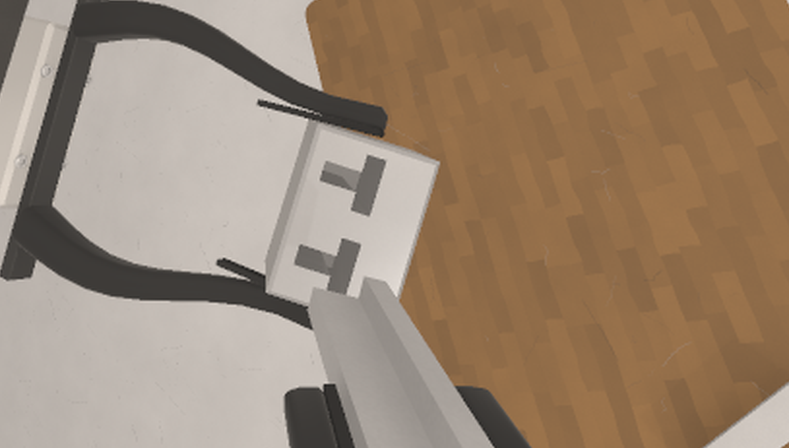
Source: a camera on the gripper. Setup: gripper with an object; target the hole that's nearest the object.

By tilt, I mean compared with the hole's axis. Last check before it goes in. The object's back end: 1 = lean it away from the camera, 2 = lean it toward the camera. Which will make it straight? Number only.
2

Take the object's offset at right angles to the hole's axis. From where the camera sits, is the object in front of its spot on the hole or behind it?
behind

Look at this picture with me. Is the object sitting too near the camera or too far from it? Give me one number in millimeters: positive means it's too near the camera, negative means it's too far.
-1.3 mm

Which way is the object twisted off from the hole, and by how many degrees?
Counterclockwise, 3°

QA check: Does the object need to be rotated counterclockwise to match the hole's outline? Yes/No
No

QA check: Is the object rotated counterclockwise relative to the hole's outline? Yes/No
Yes

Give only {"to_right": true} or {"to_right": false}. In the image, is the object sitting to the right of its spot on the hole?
{"to_right": true}

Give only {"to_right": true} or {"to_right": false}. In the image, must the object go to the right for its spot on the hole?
{"to_right": false}
